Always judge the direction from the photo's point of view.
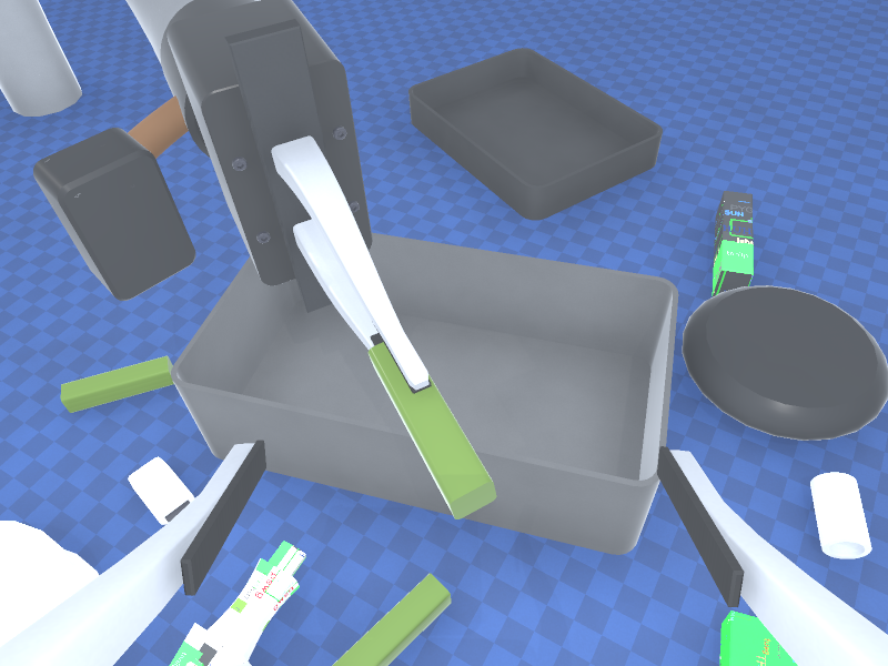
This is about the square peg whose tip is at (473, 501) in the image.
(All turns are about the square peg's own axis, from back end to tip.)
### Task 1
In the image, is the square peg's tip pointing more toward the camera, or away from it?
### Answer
Toward
